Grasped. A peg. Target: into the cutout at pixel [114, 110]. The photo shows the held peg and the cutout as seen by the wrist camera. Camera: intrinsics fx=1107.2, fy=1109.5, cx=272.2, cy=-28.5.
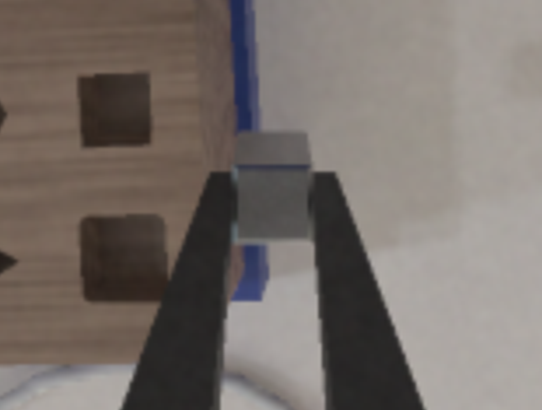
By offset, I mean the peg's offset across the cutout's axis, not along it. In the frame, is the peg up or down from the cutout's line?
It's down from the line in the frame.

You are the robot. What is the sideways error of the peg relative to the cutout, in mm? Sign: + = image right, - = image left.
+26.4 mm

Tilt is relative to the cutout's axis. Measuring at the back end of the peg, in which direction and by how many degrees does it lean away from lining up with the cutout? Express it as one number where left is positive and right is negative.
-6°
